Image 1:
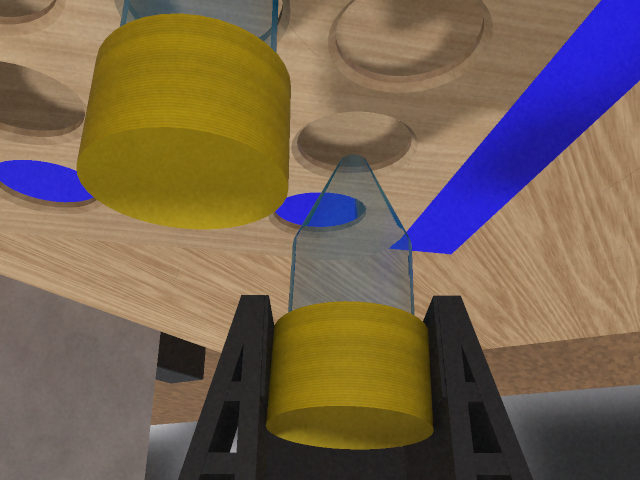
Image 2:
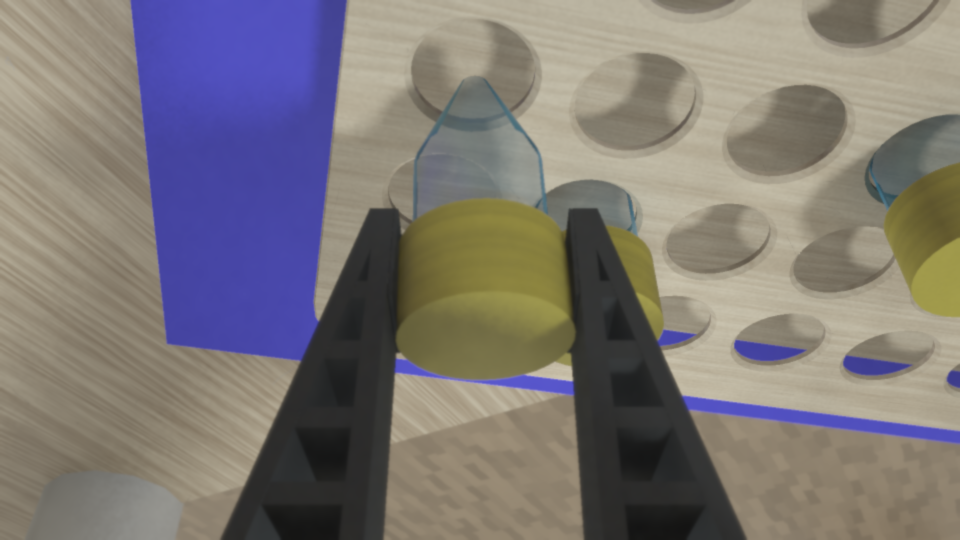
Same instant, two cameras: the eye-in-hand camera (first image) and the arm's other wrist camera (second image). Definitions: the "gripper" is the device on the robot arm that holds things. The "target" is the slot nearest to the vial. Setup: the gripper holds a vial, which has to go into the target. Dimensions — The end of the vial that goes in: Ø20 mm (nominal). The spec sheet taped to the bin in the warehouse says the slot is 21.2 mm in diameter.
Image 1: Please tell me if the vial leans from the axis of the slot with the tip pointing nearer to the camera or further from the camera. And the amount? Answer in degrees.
Further, 7 degrees
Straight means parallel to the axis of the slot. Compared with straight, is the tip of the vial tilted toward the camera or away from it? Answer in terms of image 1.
The tip is tilted 7° away from the camera.
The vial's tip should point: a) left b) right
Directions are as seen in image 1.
a
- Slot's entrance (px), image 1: [354, 149]
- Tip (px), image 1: [353, 163]
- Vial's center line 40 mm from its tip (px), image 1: [349, 373]
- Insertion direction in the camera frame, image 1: [0.00, -0.91, 0.41]
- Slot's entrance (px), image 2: [473, 77]
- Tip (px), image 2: [474, 87]
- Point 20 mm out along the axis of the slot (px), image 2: [471, 155]
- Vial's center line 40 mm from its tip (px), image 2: [483, 287]
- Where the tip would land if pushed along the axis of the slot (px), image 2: [474, 76]
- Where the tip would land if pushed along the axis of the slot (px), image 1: [353, 149]
